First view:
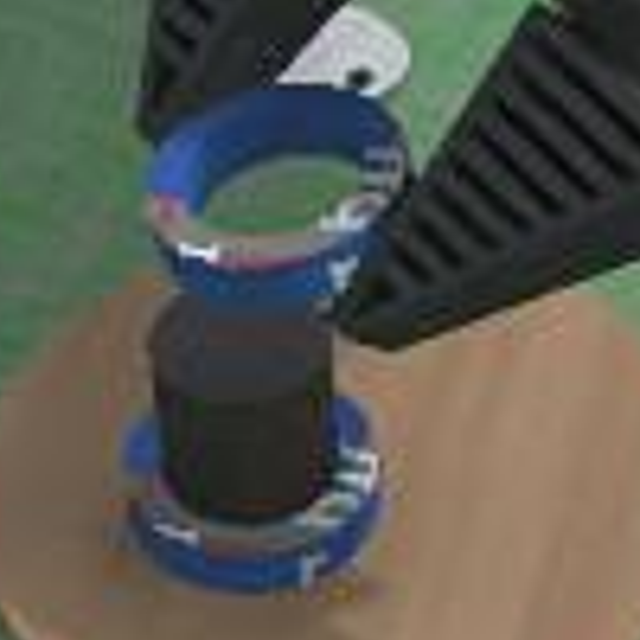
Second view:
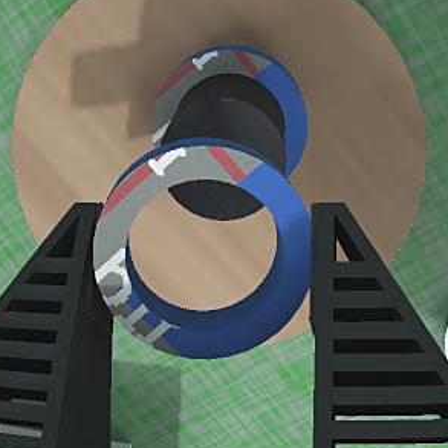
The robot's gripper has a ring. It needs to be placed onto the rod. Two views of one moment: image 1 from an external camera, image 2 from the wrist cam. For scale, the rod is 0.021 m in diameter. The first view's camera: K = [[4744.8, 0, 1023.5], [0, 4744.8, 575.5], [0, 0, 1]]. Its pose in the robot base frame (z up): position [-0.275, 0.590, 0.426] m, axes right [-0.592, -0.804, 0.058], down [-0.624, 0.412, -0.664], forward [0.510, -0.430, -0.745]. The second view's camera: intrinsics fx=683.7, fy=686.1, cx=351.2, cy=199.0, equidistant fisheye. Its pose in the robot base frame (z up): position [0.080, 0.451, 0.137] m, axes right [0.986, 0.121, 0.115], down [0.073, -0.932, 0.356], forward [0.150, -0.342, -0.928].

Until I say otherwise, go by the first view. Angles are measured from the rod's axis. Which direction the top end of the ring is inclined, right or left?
It is inclined to the left.
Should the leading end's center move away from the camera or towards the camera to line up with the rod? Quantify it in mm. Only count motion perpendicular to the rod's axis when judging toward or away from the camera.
Towards, 1.9 mm
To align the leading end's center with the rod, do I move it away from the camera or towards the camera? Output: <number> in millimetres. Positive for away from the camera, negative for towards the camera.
-1.9
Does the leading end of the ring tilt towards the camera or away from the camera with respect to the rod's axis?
Towards
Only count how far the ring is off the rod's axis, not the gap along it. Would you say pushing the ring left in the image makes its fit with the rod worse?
No
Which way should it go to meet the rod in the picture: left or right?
Left
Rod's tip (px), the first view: (240,339)
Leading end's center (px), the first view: (289,219)
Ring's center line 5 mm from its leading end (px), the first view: (279,187)
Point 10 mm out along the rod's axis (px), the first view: (234,277)
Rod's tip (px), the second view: (222,161)
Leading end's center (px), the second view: (203,241)
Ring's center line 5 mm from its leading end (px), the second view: (204,252)
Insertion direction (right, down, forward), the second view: [-0.12, -0.36, 0.93]
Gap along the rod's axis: 16.7 mm
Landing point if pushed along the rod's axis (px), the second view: (211,199)
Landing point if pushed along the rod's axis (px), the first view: (297,323)
